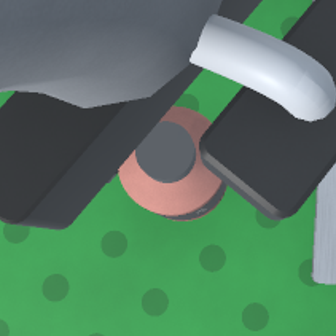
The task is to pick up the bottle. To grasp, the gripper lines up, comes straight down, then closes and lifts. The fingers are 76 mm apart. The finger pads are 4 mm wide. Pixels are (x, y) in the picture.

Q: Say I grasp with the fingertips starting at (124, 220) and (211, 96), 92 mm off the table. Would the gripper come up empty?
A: No
